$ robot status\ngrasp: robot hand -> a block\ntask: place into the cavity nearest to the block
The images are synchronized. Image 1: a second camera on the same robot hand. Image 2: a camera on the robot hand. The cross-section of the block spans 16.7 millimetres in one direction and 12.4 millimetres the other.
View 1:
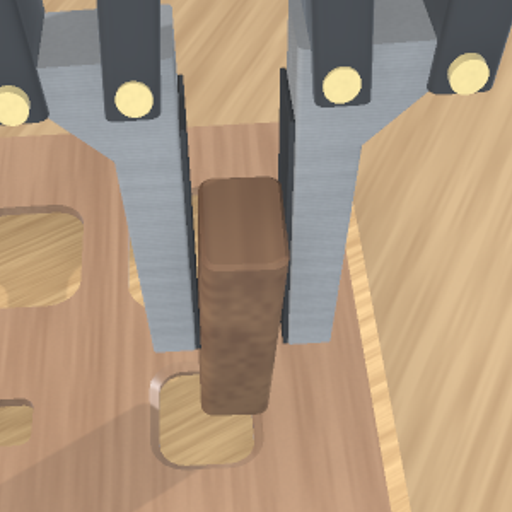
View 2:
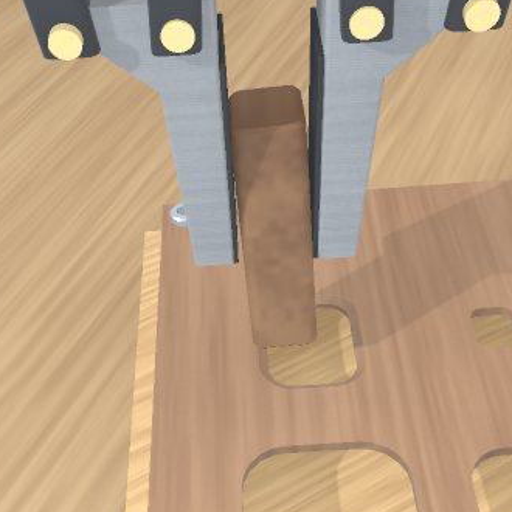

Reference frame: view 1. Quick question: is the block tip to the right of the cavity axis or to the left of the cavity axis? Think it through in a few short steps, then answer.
Tip at (232, 376), cavity at (205, 412)
Gap along the axis ≈ 8.0 mm
Pushed straight in, it lands at (233, 402)
Its miss has a component of 27.9 px to the right
Scale that way ≈ 5.18 px/mm
Offset = 27.9 / 5.18 = 5.4 mm
=> Right
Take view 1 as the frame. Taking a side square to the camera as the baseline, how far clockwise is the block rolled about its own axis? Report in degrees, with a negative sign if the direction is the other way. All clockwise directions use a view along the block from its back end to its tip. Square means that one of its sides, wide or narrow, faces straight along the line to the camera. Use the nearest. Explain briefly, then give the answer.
Across its tip, its midline runs from (203, 377) to (262, 375)
Square to the camera, that would run from (203, 375) to (262, 378)
So it's rolled about 6° anticlockwise
=> -6
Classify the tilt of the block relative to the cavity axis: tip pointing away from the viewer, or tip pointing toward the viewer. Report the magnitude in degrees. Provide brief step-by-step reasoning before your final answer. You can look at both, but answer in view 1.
Tip at (232, 376)
30 mm back along its center line: (239, 282)
If it were straight, that would be at (232, 261)
The difference has a component of 19.8 px toward the viewer
At about 4.6 px/mm, that's 19.8 / 4.6 = 4.3 mm
Its back end leans asin(4.3 / 30) = 8° that way, so its tip points away from the viewer
=> 8° away
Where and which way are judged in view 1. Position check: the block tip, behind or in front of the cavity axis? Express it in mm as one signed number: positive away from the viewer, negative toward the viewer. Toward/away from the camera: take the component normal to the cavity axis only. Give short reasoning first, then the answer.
View 1: tip at (232, 376), cavity at (205, 412)
View 2: tip at (283, 321), cavity at (309, 339)
Let g be the gap along the axis, d the offset away from view 1's camera, and s the offset to the right in view 1
s ≈ 5.4 mm
In view 1 it looks 6.4 mm out along the axis: 0.58 g + 0.81 d - 0.02 s = 6.4
In view 2 it looks 3.6 mm out along the axis: 0.67 g - 0.74 d - 0.04 s = 3.6
Solving: g = 8.1 mm, d = 2.2 mm
=> 2.2
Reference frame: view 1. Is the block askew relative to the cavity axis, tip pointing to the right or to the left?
Left
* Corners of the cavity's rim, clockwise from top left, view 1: (158, 369), (248, 364), (256, 458), (159, 463)
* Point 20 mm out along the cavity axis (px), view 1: (202, 345)
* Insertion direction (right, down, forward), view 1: [0.05, 0.56, 0.83]
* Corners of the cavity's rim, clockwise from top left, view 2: (263, 304), (347, 298), (360, 377), (269, 383)
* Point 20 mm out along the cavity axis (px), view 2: (309, 268)
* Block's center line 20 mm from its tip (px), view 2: (276, 235)
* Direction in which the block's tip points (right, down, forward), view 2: [0.11, 0.76, 0.64]
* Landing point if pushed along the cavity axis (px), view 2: (284, 348)
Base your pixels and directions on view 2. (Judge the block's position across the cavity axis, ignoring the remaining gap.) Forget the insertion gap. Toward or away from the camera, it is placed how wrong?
Too much toward the camera
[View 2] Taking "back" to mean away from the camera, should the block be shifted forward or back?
back
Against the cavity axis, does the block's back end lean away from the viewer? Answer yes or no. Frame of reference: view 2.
Yes
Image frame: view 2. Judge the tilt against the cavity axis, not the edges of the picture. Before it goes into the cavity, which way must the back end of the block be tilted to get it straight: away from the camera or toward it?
The back end must be tilted 8° toward the camera.
